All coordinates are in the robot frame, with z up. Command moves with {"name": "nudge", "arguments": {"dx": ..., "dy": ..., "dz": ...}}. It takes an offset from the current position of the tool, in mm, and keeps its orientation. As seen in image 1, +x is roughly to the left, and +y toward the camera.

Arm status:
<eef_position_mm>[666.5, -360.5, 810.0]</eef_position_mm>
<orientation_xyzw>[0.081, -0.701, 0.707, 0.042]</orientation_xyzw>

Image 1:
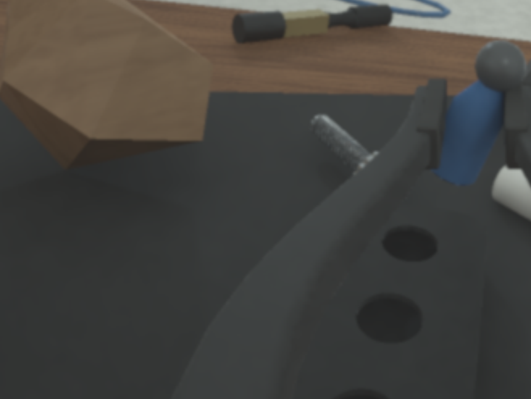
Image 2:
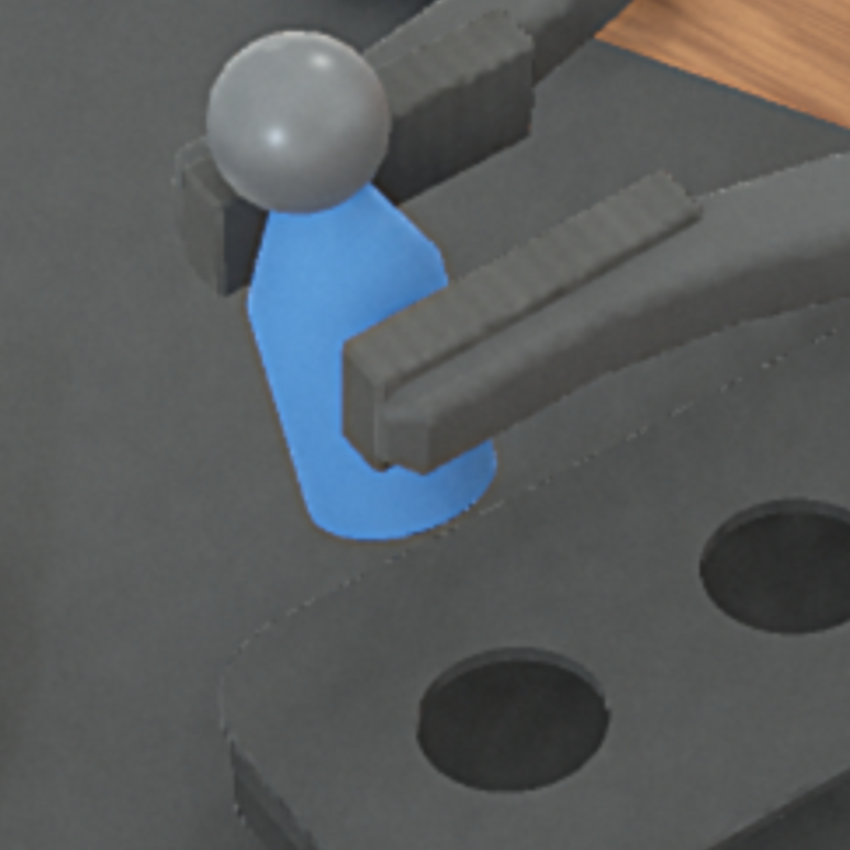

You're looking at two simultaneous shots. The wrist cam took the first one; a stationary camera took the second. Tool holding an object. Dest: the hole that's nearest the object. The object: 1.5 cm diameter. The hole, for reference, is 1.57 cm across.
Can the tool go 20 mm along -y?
{"name": "nudge", "arguments": {"dx": 0.0, "dy": -20.0, "dz": 0.0}}

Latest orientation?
[0.081, -0.701, 0.707, 0.042]

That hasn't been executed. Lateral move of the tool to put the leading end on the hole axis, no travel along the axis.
{"name": "nudge", "arguments": {"dx": 7.2, "dy": 3.4, "dz": 0.0}}
